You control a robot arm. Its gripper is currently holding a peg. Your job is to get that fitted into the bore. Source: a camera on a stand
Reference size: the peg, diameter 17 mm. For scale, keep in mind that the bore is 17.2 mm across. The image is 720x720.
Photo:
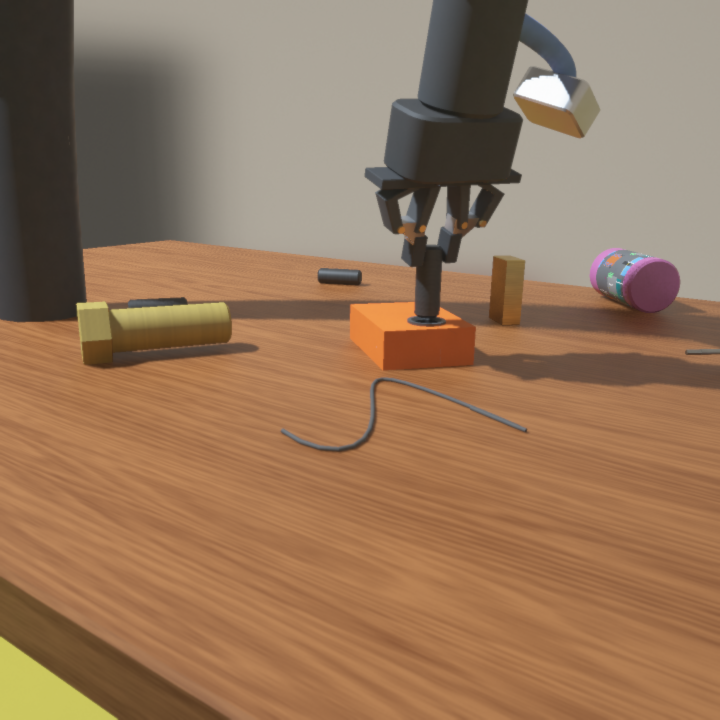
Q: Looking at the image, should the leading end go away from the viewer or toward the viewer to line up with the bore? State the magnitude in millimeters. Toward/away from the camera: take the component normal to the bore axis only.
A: Hard to tell from this view: somewhere between 4.0 mm toward and 9.0 mm away. I'd look again from closer, or from another side.
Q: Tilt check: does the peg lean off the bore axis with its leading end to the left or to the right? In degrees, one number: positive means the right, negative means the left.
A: 0
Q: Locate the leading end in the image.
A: [426, 316]
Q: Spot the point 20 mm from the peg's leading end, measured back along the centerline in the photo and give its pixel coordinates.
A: [428, 286]
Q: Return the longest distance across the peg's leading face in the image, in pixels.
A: 19 px
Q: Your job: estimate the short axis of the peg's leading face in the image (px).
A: 4 px
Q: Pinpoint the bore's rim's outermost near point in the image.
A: [426, 322]
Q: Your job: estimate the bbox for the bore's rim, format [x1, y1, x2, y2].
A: [413, 316, 439, 322]
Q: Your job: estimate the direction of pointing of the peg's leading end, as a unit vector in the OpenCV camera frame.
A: [-0.02, 0.96, 0.28]
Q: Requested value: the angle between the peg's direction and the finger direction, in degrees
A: 18 degrees
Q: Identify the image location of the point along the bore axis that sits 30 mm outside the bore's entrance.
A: [428, 275]
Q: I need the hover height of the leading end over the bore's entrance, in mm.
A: 2.4 mm
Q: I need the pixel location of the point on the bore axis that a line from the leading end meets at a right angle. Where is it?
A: [426, 316]
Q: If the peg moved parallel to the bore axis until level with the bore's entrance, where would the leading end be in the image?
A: [426, 319]
